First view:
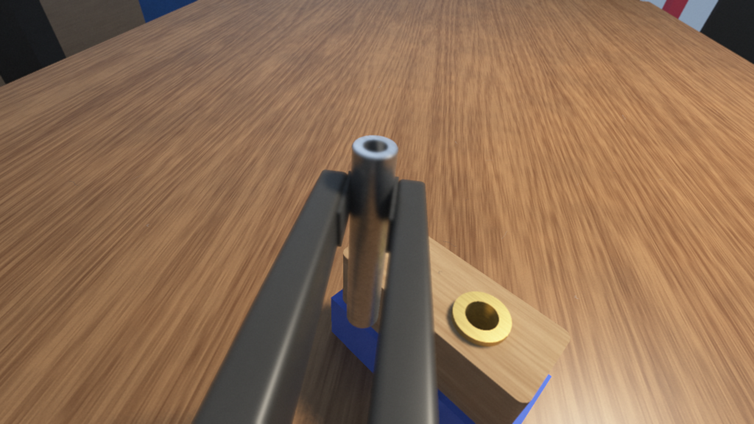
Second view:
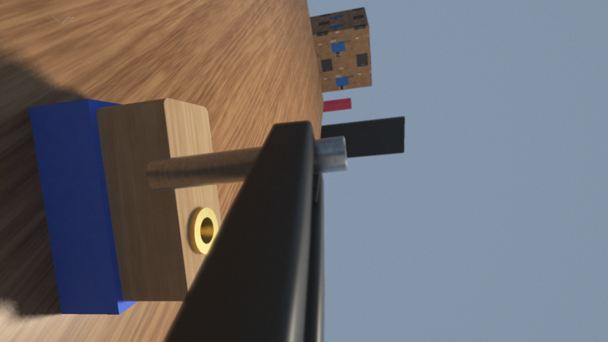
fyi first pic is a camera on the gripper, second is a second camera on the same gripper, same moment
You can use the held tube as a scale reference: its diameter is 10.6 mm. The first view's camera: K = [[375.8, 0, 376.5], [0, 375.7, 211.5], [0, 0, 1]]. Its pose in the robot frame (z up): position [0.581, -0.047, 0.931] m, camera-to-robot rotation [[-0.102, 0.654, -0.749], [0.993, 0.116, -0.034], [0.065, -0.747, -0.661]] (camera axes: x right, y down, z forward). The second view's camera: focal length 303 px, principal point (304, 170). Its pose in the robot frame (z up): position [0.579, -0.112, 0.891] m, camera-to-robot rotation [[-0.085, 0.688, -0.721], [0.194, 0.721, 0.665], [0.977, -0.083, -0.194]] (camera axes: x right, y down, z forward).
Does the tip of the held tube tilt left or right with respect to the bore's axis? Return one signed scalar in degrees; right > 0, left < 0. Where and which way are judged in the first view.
0

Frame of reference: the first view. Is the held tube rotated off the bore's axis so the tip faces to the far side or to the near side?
near side

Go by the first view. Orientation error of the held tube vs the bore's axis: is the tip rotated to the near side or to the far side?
near side

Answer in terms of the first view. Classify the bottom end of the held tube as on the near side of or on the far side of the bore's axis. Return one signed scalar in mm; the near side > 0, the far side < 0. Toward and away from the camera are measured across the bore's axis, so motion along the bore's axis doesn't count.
15.1

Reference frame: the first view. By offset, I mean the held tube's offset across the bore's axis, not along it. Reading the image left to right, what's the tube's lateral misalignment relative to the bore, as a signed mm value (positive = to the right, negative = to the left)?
-38.9 mm
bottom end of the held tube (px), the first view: (362, 314)
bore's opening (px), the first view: (482, 315)
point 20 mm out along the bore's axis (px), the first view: (498, 279)
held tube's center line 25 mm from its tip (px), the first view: (366, 263)
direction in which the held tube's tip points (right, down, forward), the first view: [-0.07, 0.77, 0.63]
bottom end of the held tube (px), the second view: (156, 175)
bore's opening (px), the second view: (207, 230)
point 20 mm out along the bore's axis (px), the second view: (249, 228)
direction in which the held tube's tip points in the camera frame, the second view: [-0.98, 0.11, 0.17]
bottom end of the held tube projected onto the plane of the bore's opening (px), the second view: (151, 175)
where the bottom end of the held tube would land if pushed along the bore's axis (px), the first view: (362, 317)
